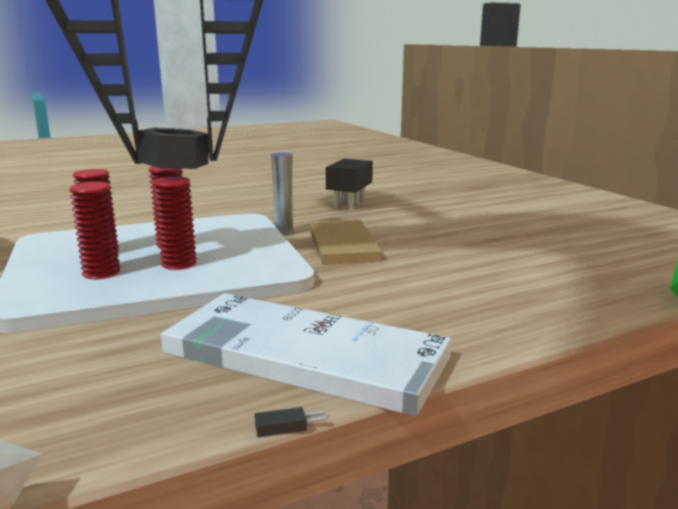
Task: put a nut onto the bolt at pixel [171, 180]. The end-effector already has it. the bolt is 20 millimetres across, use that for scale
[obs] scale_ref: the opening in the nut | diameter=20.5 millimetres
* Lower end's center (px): x=174, y=163
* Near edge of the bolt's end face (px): x=171, y=183
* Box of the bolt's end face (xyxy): [153, 176, 189, 183]
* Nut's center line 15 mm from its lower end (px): x=174, y=135
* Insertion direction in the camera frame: [0.00, 0.94, 0.34]
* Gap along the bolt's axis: 6.2 mm
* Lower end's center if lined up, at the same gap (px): x=170, y=168
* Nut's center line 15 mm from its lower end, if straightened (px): x=171, y=135
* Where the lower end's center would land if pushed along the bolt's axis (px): x=175, y=174
